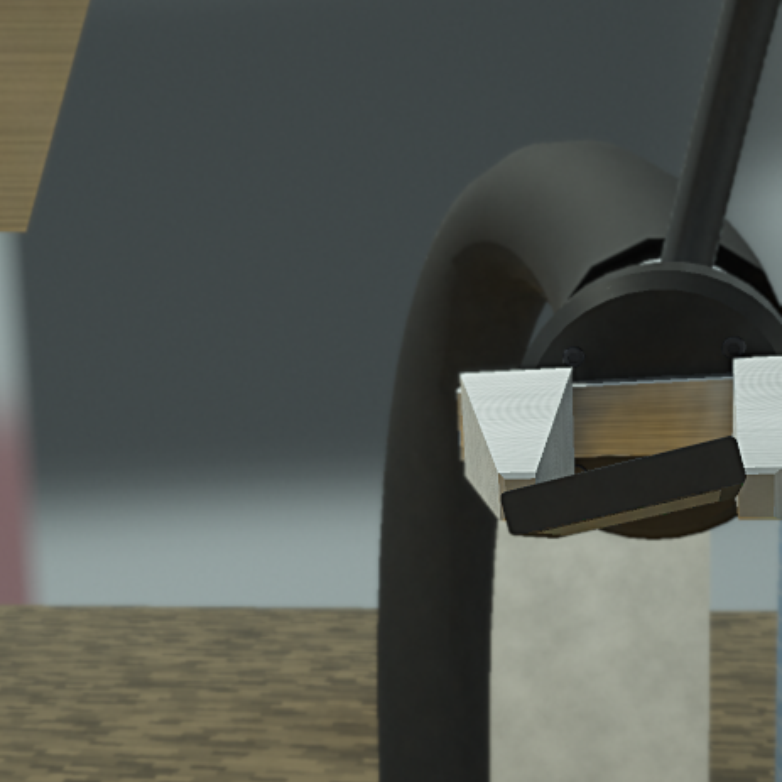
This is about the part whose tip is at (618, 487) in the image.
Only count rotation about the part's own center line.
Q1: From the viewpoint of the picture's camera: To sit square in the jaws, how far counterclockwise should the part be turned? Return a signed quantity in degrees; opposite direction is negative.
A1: -14
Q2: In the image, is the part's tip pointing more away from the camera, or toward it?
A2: toward
